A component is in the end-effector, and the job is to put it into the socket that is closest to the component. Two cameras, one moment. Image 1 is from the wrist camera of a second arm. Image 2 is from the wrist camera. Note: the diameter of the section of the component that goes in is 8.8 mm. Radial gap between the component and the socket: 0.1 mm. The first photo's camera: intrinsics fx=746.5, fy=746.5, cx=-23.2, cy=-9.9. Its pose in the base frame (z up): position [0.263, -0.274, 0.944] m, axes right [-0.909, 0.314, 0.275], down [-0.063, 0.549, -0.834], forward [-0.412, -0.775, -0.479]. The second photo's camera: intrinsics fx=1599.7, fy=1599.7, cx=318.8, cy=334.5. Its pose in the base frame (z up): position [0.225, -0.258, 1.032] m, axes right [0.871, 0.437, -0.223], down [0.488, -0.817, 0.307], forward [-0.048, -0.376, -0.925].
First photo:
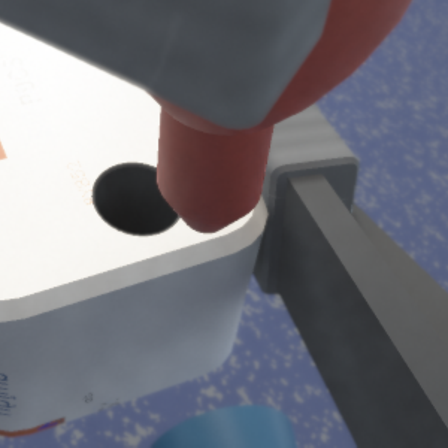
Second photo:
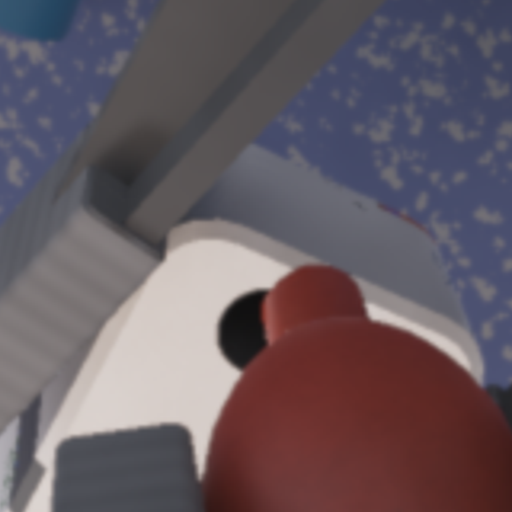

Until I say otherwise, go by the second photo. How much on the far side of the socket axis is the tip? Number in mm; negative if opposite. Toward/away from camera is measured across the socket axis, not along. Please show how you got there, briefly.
The second photo: tip at (307, 284), socket at (266, 333)
The first photo: tip at (203, 215), socket at (137, 197)
Let g be the gap along the axis, d the offset away from the second photo's camera, and s the offset to the right in the second photo
s ≈ 4.6 mm
In the second photo it looks -3.7 mm out along the axis: 0.47 g + 0.88 d - 0.03 s = -3.7
In the first photo it looks 6.0 mm across the axis (right is positive): -0.92 d - 0.39 s = 6.0
Solving: g = 8.3 mm, d = -8.5 mm
So: -8.5
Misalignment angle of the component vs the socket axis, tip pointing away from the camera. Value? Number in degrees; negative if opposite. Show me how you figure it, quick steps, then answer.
If it were straight, the component would be seen about 26° from end-on
It's seen about 28° from end-on
Its rear end leans 28 - 26 = 2° further from the camera, so its tip points nearer to the camera
So: -2
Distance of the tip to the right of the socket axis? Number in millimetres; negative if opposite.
+4.6
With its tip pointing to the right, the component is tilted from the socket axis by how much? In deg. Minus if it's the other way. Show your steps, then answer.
Tip at (307, 284)
30 mm back along its center line: (356, 473)
If it were straight, that would be at (347, 464)
The difference has a component of 7.3 px to the right
At about 13.81 px/mm, that's 7.3 / 13.81 = 0.5 mm
Its rear end leans asin(0.5 / 30) = 1° that way, so its tip points to the left
So: -1
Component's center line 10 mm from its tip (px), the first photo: (213, 140)
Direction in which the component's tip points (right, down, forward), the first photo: [0.10, 0.80, 0.59]
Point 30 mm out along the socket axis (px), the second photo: (294, 506)
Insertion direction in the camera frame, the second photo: [-0.10, -0.46, 0.88]
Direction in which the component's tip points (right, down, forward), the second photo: [-0.12, -0.48, 0.87]
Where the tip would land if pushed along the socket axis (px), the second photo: (299, 245)
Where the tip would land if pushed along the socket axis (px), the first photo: (194, 268)
